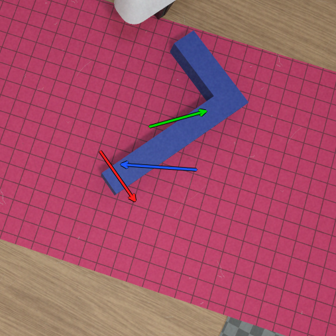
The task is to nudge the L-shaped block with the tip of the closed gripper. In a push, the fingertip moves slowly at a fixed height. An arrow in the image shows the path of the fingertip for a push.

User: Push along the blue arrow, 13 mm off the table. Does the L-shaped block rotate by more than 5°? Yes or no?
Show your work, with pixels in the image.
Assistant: The push goes from (196, 169) to (121, 164).
In the image, it goes mostly left.
The center of mass is at (181, 117).
The push's line passes below the center of mass.
Pushing left, below the center of mass, turns it clockwise.
Answer: Yes
